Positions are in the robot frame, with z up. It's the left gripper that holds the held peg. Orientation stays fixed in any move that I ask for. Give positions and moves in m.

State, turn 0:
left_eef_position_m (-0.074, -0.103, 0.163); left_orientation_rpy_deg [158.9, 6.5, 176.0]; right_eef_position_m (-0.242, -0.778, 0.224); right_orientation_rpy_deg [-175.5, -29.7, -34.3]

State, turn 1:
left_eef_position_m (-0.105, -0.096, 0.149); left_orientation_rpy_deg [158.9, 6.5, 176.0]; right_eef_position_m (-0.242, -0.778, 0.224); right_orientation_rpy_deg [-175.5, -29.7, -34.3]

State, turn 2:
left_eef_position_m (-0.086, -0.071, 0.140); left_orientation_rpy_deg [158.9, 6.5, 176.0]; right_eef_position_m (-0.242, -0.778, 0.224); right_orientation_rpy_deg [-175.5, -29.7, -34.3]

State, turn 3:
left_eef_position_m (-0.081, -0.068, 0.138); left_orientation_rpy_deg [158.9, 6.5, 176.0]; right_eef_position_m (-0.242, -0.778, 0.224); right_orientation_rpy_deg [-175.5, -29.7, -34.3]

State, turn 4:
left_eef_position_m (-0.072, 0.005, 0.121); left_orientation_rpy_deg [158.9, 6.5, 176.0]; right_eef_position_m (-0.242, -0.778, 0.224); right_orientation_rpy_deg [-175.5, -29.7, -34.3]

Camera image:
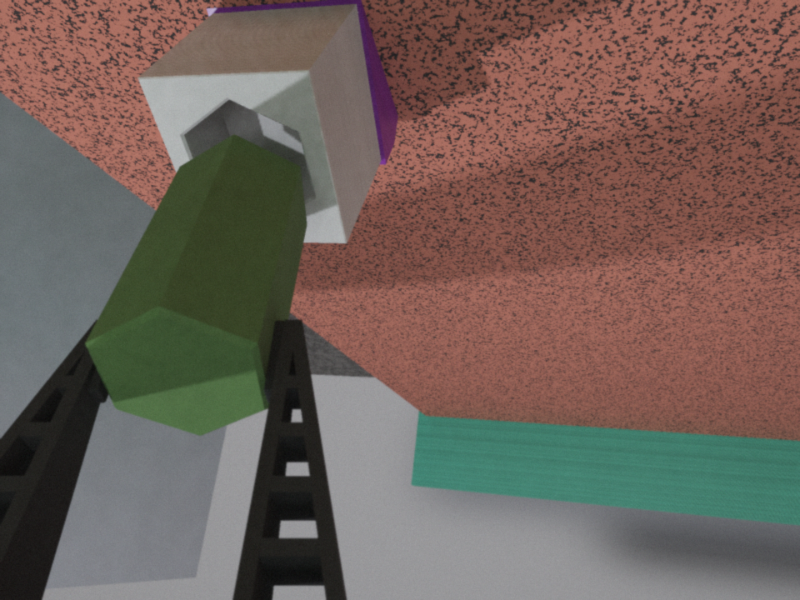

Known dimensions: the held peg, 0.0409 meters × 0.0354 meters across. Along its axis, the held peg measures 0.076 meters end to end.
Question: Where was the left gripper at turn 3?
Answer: (-0.081, -0.068, 0.138)
